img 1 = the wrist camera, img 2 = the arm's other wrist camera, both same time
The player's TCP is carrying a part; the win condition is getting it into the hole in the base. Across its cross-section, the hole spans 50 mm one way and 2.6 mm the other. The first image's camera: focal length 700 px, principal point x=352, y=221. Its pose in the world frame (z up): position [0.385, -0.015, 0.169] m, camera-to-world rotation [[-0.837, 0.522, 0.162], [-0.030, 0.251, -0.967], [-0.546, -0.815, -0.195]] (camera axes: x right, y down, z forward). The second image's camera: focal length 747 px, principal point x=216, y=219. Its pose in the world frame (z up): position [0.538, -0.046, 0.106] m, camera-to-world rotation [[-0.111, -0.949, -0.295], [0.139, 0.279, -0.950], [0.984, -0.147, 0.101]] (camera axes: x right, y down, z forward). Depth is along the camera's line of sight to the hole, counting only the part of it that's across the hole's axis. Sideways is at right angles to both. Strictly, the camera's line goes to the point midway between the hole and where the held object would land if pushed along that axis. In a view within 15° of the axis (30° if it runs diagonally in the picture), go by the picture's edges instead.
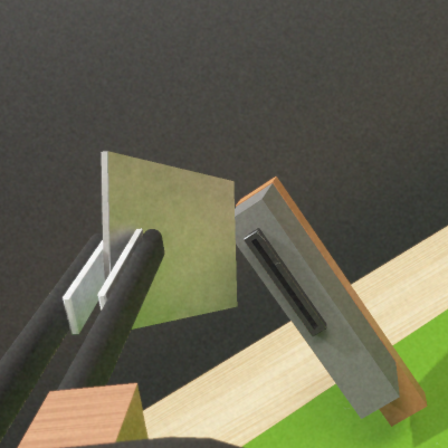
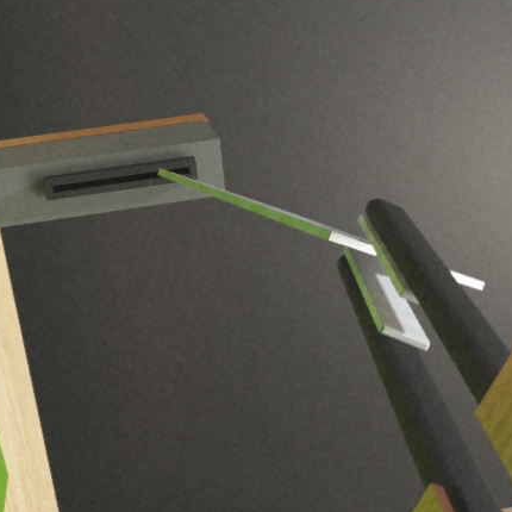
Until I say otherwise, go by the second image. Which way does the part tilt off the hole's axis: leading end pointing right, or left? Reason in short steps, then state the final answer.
Leading end at x=223, y=193
50 mm back along its center line: x=311, y=225
If it were straight, that would be at x=252, y=243
The difference has a component of 61.3 px right
At about 3.67 px/mm, that's 61.3 / 3.67 = 16.7 mm
Its back end leans asin(16.7 / 50) = 20° that way, so its leading end points left
Answer: left

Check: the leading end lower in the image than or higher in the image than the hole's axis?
higher

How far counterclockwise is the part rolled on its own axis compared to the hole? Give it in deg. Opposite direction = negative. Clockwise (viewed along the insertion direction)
-29

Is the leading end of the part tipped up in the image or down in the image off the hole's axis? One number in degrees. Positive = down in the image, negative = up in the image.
4

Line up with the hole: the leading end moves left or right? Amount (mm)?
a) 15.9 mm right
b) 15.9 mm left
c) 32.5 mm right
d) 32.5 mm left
d

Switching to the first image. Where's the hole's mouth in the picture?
x=285, y=284

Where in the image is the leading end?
x=233, y=243

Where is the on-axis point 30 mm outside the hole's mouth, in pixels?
x=277, y=308

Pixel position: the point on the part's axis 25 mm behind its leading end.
x=206, y=243

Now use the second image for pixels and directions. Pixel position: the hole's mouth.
x=121, y=179

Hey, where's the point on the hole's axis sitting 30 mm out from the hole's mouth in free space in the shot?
x=123, y=202

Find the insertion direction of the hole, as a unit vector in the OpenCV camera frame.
[-0.14, -0.30, 0.94]

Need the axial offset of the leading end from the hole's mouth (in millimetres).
31.7 mm

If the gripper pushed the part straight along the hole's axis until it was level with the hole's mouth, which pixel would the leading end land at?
x=210, y=170

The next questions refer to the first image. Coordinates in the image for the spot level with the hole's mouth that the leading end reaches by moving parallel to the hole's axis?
x=246, y=224

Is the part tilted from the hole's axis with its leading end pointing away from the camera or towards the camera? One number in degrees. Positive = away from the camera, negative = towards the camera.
9
